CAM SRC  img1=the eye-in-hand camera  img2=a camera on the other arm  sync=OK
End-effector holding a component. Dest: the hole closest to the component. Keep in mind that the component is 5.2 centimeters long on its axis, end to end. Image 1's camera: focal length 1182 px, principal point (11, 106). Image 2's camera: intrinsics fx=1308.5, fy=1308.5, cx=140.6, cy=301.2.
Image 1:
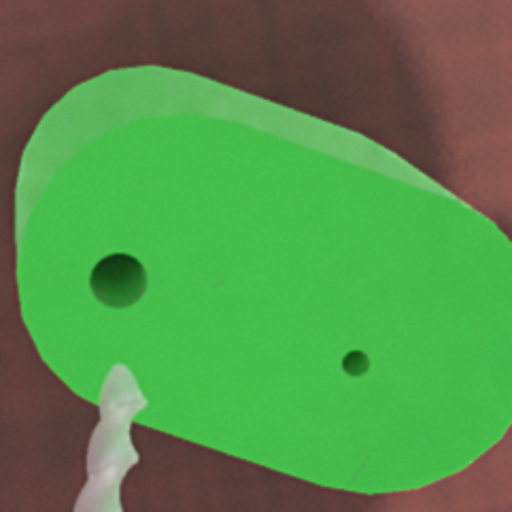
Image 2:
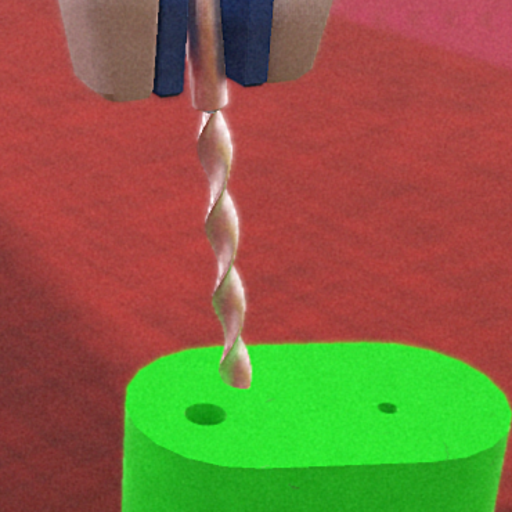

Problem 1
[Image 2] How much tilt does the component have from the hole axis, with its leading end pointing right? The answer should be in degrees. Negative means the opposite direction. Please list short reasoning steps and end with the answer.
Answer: Leading end at (236, 383)
30 mm back along its center line: (209, 92)
If it were straight, that would be at (259, 79)
The difference has a component of 49.5 px left
At about 11.85 px/mm, that's 49.5 / 11.85 = 4.2 mm
Its back end leans asin(4.2 / 30) = 8° that way, so its leading end points right
Final answer: 8
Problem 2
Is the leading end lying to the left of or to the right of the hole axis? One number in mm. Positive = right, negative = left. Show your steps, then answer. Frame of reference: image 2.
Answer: Leading end at (236, 383), hole at (205, 414)
Gap along the axis ≈ 6.5 mm
Pushed straight in, it lands at (231, 439)
Its miss has a component of 28.0 px right
Scale that way ≈ 10.07 px/mm
Offset = 28.0 / 10.07 = 2.8 mm
Final answer: 2.8
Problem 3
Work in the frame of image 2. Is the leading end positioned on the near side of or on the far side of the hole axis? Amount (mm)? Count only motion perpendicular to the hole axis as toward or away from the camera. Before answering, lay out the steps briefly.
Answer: Image 2: leading end at (236, 383), hole at (205, 414)
Image 1: leading end at (126, 383), hole at (118, 280)
Let g be the gap along the axis, d the offset away from image 2's camera, and s the offset to the right in image 2
s ≈ 2.8 mm
In image 2 it looks 3.2 mm out along the axis: 0.85 g + 0.52 d - 0.01 s = 3.2
In image 1 it looks 6.9 mm out along the axis: 0.34 g - 0.64 d + 0.69 s = 6.9
Solving: g = 6.5 mm, d = -4.3 mm
Final answer: 4.3 mm to the near side
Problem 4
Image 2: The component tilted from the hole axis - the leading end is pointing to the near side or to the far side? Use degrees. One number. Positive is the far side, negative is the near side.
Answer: 6
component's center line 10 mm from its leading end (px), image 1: (113, 452)
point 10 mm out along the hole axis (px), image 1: (132, 331)
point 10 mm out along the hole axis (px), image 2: (211, 326)
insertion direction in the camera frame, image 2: [-0.03, 0.89, 0.45]
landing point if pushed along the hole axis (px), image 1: (118, 347)
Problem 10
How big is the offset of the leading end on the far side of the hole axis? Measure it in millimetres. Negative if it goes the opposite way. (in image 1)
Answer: 5.1
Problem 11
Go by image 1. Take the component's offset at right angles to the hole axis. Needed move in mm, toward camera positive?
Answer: 5.1 mm
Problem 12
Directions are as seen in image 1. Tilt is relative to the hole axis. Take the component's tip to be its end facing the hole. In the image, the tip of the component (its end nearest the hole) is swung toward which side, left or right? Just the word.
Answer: right
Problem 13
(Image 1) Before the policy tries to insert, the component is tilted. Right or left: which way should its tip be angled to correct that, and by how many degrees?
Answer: Left, 10 degrees
